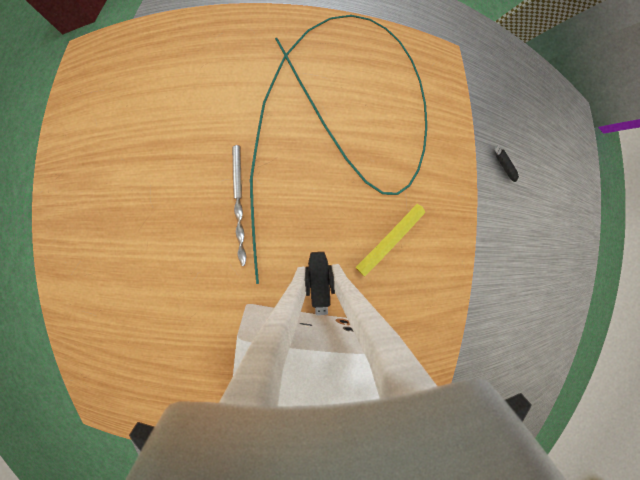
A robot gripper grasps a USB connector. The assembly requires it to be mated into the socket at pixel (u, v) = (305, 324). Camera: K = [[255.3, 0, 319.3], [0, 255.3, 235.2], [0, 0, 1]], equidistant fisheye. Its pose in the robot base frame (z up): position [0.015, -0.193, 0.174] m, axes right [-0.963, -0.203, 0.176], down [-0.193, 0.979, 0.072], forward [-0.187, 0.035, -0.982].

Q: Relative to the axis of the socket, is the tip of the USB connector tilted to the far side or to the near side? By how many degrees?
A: 9.9° to the far side
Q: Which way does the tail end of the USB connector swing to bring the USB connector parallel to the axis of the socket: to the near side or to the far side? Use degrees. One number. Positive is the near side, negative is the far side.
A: -9.9
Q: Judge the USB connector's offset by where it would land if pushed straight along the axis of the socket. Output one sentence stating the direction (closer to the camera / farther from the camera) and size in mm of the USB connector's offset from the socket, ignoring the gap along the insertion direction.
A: The USB connector is 8.3 mm farther from the camera.
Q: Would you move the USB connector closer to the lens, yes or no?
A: Yes
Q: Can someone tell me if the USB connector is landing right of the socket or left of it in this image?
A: It's landing right of it.
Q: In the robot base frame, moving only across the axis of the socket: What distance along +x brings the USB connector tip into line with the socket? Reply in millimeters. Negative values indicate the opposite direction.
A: 10.5
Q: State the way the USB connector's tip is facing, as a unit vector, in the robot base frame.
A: [-0.29, 0.95, -0.10]
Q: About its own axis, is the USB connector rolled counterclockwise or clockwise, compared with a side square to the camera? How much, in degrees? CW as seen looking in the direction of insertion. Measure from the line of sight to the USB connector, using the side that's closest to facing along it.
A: Hard to tell from this view: probably between 16.0° clockwise and 21.0° counterclockwise. I'd look again from closer, or from another side.
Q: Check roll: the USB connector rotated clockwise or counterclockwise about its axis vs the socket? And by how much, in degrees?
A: Can't tell exactly from this view: probably between 23.0° clockwise and 15.0° counterclockwise. I'd look again from closer, or from another side.
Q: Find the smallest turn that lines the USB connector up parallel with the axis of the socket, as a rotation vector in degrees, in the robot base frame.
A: [6, 0, -17]
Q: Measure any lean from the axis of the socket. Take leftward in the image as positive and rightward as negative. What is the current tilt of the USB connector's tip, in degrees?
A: -15.0°
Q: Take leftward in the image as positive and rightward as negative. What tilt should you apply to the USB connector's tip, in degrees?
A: 15.0°
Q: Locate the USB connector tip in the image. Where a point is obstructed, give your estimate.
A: (322, 314)
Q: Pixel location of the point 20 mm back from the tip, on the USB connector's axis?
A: (319, 286)
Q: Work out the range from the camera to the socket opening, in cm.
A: 16.6 cm
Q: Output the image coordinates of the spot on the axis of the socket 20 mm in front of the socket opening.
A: (312, 295)
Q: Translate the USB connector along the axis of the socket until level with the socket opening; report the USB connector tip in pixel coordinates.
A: (320, 322)
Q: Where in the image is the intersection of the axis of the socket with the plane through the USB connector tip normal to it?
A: (307, 315)
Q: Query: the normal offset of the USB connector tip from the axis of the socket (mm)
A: 12.1
